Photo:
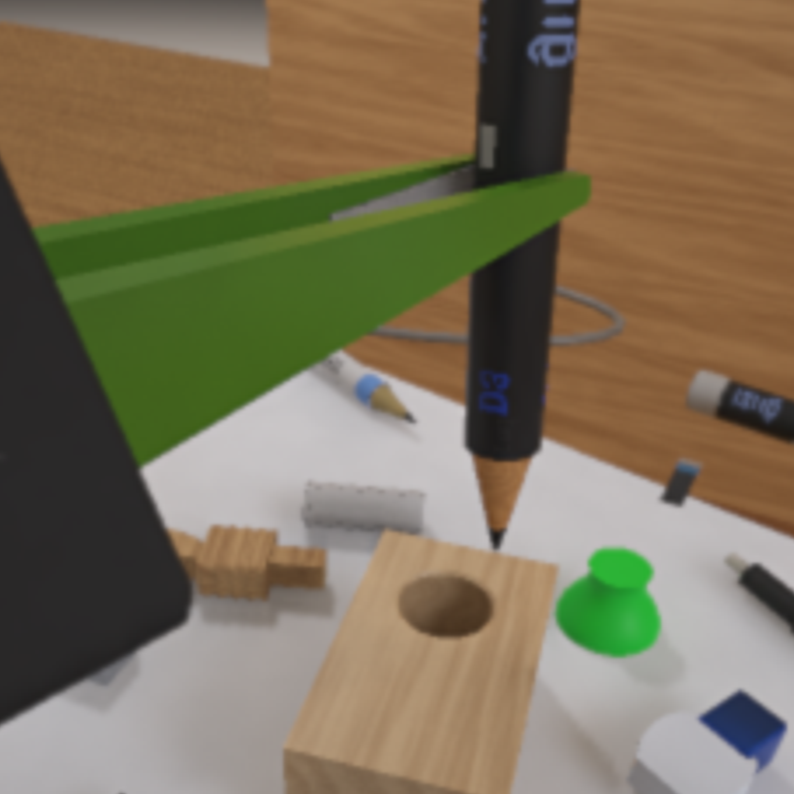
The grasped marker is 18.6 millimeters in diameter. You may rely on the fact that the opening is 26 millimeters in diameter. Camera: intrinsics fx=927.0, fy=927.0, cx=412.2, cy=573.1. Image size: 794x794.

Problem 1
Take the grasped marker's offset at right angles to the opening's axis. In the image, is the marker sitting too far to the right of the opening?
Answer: Yes
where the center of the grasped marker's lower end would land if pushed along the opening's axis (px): (486, 610)
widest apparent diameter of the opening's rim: 96 px
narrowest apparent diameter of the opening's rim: 63 px
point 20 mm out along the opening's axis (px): (452, 544)
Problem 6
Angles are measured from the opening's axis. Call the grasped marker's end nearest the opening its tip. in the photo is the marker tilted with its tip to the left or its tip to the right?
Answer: right
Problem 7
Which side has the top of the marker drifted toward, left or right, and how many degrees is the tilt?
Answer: Left, 3.9°
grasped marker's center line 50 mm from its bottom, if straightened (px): (522, 371)
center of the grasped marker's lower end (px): (495, 548)
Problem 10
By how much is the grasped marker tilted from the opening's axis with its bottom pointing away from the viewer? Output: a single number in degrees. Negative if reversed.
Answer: -6.7
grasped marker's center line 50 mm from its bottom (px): (507, 359)
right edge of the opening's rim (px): (493, 608)
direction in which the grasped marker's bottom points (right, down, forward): [-0.01, 0.84, 0.54]
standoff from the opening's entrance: 21.2 mm
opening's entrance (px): (445, 602)
